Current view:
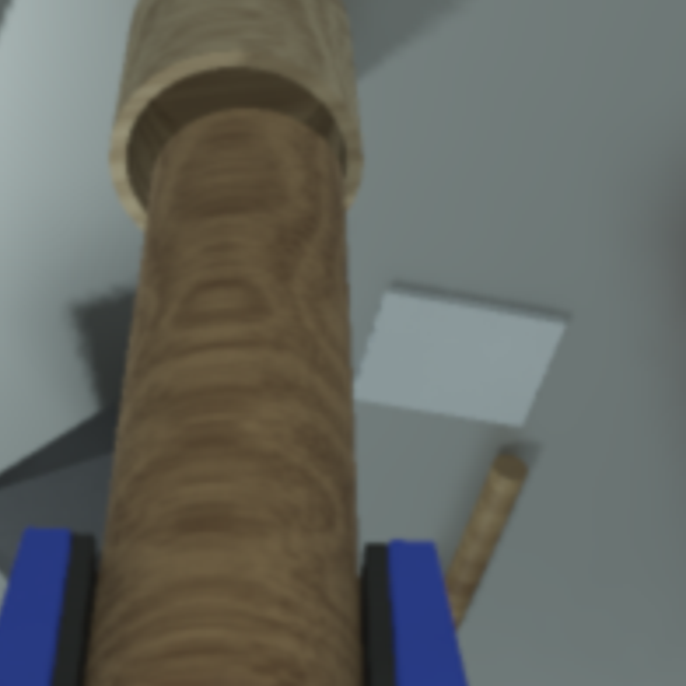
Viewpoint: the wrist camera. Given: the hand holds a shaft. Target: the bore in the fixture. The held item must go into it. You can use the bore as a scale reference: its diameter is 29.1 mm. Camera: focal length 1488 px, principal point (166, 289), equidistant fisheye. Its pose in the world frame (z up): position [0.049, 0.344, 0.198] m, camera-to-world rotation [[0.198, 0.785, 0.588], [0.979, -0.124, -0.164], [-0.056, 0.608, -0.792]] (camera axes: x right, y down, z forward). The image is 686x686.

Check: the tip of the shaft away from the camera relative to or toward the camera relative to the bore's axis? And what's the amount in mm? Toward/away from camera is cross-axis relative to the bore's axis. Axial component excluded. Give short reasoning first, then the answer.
Leading end at (248, 182), bore at (236, 163)
Gap along the axis ≈ 3.8 mm
Pushed straight in, it lands at (248, 166)
Its miss has a component of 2.0 px away from the camera
Scale that way ≈ 6.44 px/mm
Offset = 2.0 / 6.44 = 0.3 mm
Answer: away, 0.3 mm
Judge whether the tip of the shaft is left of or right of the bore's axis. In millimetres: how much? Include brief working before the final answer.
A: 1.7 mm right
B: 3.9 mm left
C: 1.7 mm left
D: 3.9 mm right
Leading end at (248, 182), bore at (236, 163)
Gap along the axis ≈ 3.8 mm
Pushed straight in, it lands at (248, 166)
Its miss has a component of 12.7 px right
Scale that way ≈ 7.66 px/mm
Offset = 12.7 / 7.66 = 1.7 mm
Answer: A
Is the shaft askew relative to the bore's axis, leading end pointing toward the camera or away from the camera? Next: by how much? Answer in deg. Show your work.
If it were straight, the shaft would be seen about 33° from end-on
It's seen about 35° from end-on
Its rear end leans 35 - 33 = 2° away from the camera, so its leading end points toward the camera
Answer: toward, 2°
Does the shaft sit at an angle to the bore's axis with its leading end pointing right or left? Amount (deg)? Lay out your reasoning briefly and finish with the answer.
Leading end at (248, 182)
50 mm back along its center line: (235, 459)
If it were straight, that would be at (242, 452)
The difference has a component of 6.3 px left
At about 9.78 px/mm, that's 6.3 / 9.78 = 0.6 mm
Its rear end leans asin(0.6 / 50) = 1° that way, so its leading end points right
Answer: right, 1°
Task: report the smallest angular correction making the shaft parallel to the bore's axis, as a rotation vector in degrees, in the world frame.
[-1, -1, 0]
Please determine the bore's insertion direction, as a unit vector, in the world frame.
[0.00, 0.00, -1.00]
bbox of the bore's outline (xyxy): [125, 66, 347, 253]
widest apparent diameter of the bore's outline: 222 px
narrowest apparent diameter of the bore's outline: 186 px
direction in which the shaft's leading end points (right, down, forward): [0.07, -0.62, 0.78]
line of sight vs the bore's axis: 33°
